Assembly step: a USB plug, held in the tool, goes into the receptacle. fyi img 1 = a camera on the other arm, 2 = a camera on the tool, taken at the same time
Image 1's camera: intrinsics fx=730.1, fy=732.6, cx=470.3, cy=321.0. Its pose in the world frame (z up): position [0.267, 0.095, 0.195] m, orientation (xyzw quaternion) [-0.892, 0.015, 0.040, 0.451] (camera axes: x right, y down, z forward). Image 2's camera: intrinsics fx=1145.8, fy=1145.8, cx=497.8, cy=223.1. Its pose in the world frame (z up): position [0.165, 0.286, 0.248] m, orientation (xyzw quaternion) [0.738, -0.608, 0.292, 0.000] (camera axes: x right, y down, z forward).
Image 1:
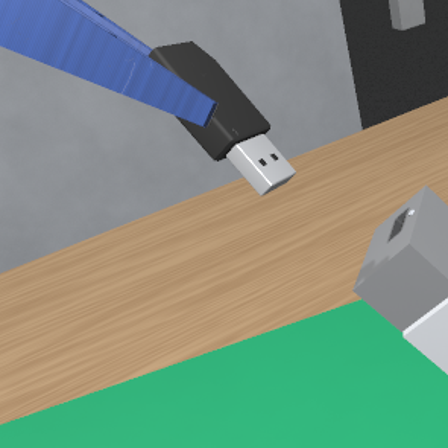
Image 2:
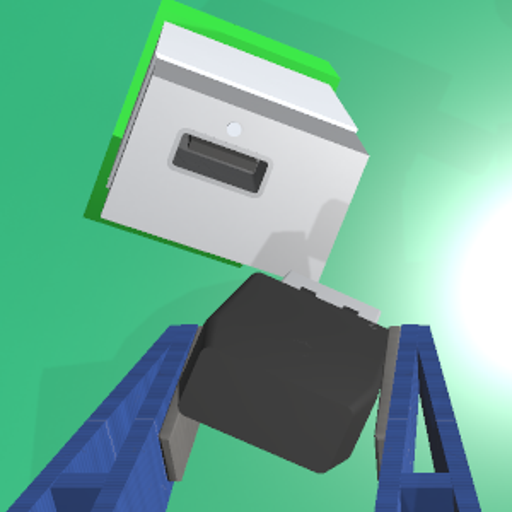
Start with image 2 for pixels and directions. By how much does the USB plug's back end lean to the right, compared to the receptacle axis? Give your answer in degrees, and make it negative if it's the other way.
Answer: -14
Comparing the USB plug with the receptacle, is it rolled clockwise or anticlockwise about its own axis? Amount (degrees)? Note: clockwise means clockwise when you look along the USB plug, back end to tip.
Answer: clockwise, 2°
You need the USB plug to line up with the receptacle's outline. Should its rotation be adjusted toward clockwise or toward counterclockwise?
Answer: It should be adjusted toward counterclockwise.
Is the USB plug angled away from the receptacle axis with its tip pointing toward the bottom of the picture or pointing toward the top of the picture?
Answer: down
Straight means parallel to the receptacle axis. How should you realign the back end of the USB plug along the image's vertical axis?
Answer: Tilt it down
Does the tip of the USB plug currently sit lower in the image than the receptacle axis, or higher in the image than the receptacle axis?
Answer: lower
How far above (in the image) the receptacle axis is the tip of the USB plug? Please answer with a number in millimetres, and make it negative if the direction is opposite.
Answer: -11.3
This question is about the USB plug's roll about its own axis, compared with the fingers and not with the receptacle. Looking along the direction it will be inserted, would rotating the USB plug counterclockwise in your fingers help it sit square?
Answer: Yes
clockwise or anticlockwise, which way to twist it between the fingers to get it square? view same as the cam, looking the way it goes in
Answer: anticlockwise
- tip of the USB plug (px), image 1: (279, 184)
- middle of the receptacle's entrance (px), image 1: (398, 224)
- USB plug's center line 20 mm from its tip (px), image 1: (221, 116)
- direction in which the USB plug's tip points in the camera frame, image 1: [0.63, 0.75, 0.17]
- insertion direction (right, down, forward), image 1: [0.69, 0.61, 0.39]
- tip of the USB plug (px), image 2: (328, 306)
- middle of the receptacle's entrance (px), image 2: (220, 163)
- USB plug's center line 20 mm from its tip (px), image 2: (300, 353)
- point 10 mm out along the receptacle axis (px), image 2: (221, 180)
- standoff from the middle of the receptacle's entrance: 30.4 mm
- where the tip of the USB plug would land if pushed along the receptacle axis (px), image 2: (307, 235)
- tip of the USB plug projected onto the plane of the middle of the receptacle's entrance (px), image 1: (373, 266)
